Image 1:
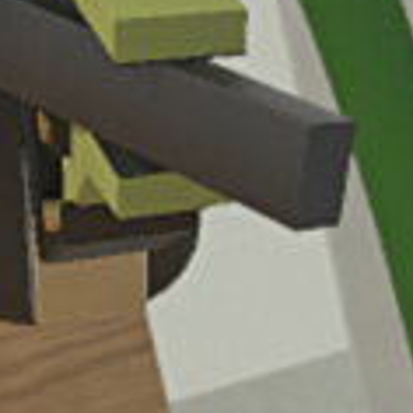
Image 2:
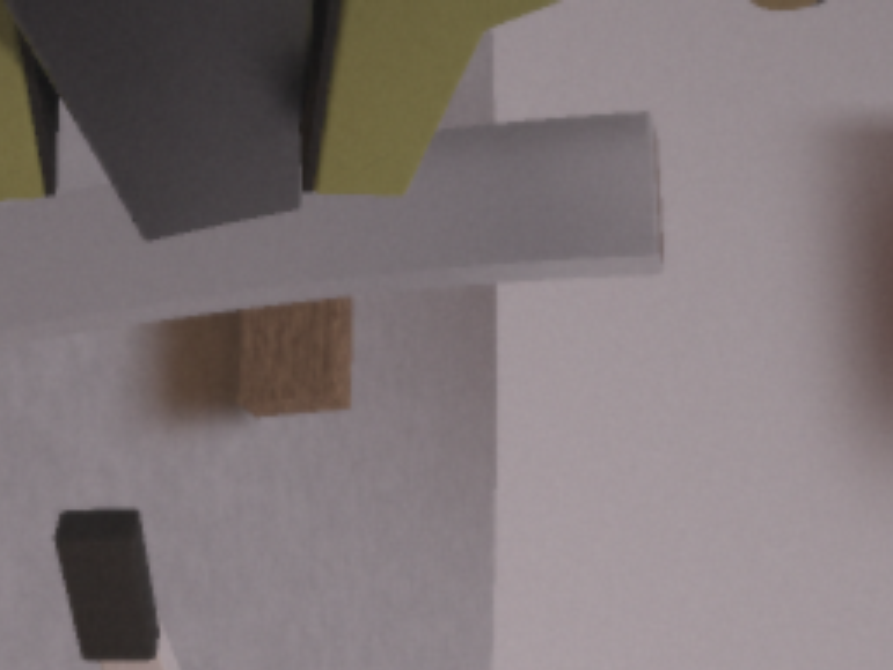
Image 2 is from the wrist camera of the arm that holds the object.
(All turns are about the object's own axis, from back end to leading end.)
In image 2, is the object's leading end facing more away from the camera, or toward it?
Away
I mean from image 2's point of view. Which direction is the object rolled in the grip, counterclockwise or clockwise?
Counterclockwise
